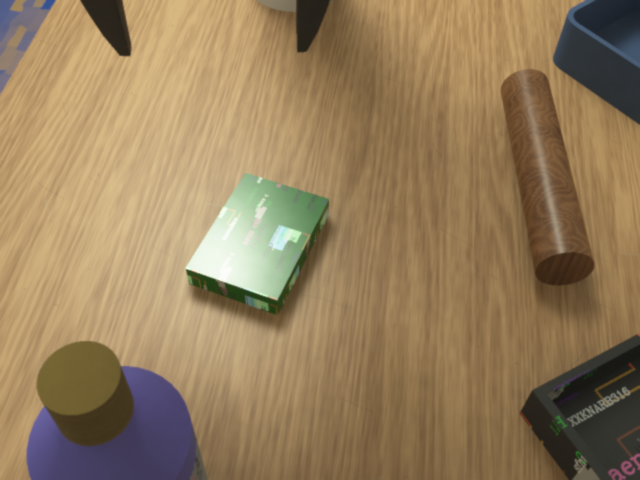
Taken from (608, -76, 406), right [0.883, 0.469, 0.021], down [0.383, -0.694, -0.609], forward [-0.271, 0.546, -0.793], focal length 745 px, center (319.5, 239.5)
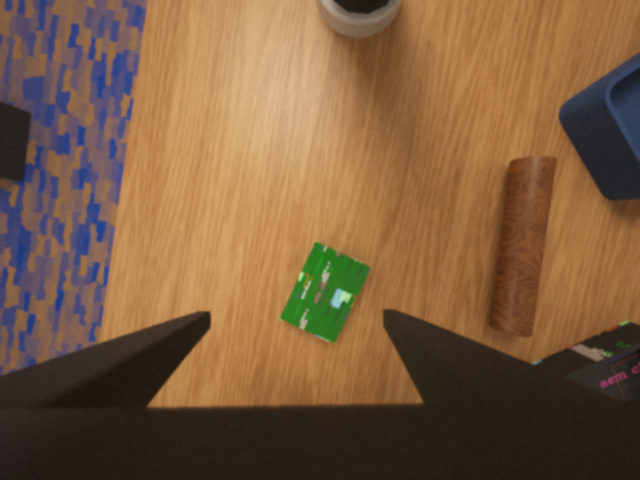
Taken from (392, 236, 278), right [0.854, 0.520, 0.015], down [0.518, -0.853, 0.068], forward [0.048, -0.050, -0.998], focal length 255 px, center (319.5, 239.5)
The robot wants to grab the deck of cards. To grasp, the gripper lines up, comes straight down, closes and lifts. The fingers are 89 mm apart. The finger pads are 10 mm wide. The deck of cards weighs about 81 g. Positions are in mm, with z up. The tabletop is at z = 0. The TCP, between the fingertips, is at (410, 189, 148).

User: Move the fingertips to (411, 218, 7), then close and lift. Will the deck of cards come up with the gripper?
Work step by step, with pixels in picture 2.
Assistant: Open fingertips: (280, 246) and (363, 246)
Their height above the table: 7 mm
Way in: clear.
The fingers overlap it by 11 mm from their tips.
They meet a corner or a slope.
That's too steep for friction to hold.
Answer: No.
